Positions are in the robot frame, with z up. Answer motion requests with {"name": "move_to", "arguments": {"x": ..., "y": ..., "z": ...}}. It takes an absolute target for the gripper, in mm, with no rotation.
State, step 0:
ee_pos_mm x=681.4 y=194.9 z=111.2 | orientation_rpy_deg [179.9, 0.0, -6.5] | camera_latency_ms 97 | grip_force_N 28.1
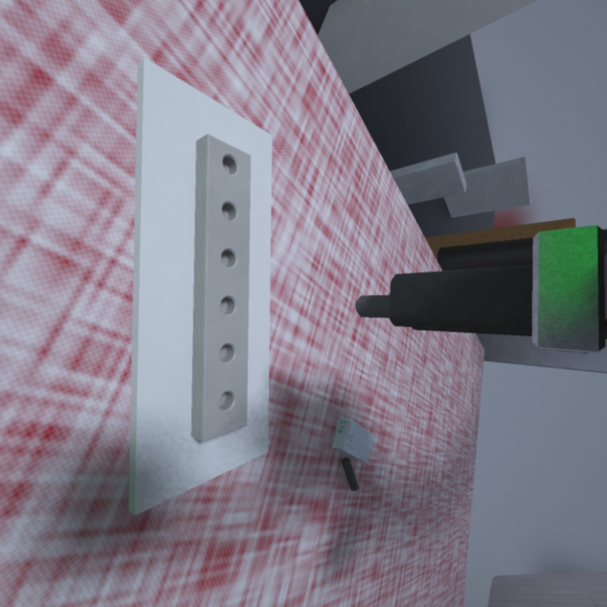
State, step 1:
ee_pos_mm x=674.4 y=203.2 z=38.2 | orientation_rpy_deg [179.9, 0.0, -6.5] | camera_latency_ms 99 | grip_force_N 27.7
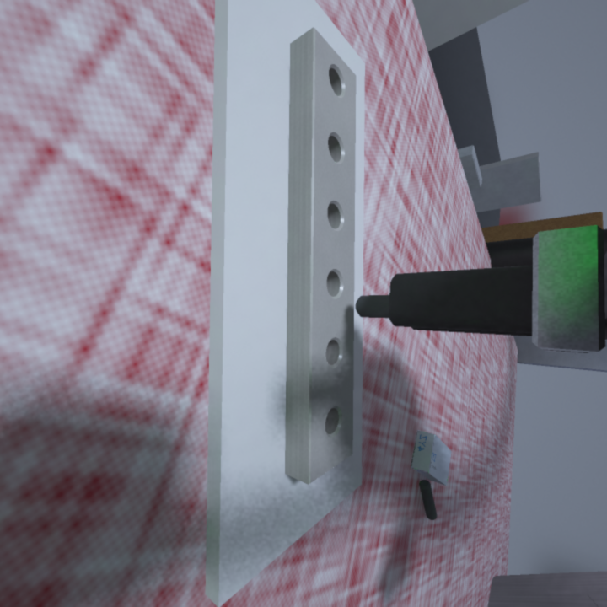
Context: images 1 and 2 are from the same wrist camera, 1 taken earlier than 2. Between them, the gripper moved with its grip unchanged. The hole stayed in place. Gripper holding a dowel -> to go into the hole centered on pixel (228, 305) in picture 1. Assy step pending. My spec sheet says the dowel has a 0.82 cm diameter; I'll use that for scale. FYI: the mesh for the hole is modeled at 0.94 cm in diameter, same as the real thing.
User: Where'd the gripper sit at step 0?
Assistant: x=681.4 y=194.9 z=111.2
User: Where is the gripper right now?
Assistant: x=674.4 y=203.2 z=38.2
